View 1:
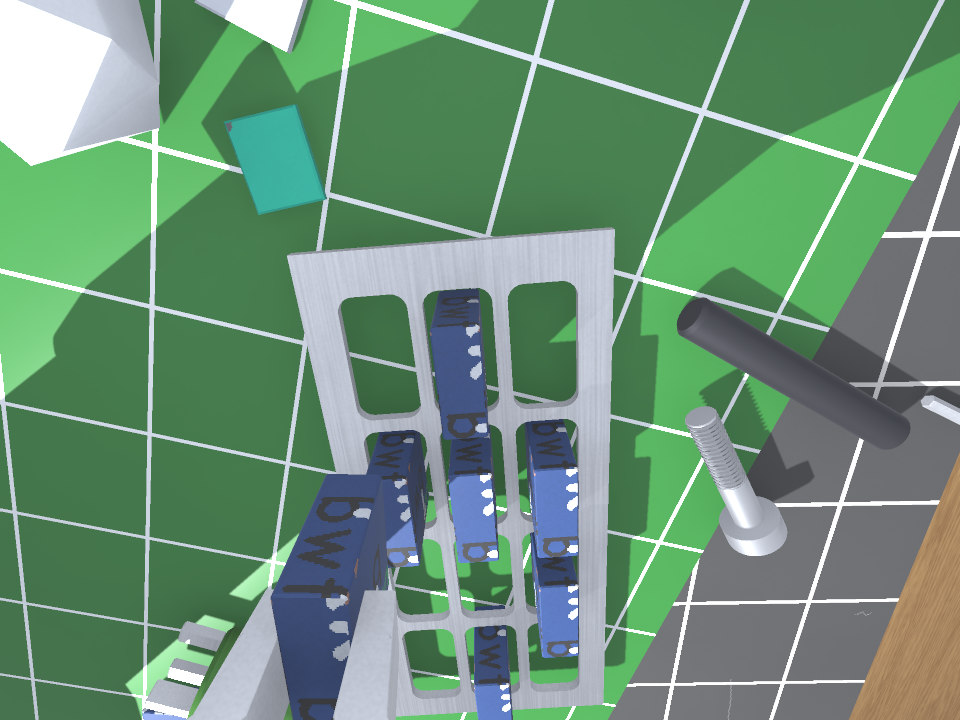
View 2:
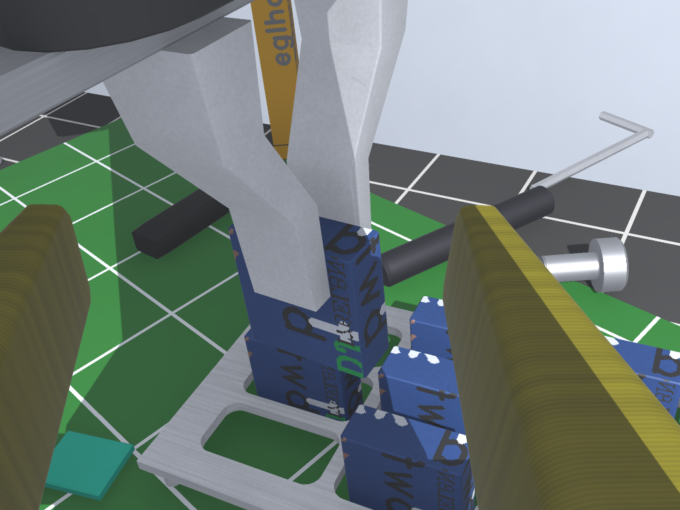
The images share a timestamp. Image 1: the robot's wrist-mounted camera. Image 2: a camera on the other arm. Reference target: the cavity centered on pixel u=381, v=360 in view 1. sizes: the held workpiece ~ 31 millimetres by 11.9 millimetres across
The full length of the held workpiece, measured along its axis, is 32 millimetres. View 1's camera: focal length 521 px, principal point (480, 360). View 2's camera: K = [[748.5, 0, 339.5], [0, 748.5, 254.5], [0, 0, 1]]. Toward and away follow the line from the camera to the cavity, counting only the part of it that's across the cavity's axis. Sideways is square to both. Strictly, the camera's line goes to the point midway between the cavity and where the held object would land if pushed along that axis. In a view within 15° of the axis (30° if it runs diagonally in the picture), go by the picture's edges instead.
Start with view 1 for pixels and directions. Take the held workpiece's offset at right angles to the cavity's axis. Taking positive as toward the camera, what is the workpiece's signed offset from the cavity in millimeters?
-20 mm
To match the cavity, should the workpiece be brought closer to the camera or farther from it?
Closer
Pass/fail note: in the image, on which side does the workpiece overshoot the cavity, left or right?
Right
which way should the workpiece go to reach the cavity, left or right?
left
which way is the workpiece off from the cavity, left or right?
right
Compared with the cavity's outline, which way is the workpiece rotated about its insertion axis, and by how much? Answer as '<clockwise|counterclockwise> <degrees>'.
clockwise 6
